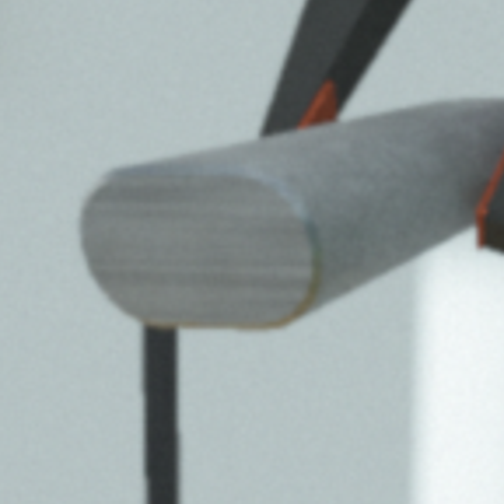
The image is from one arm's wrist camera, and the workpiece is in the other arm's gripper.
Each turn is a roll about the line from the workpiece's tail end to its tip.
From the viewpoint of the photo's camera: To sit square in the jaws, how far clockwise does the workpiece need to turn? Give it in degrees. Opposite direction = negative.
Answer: 16
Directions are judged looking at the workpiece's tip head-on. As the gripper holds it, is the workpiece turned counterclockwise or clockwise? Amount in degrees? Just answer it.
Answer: counterclockwise, 16°
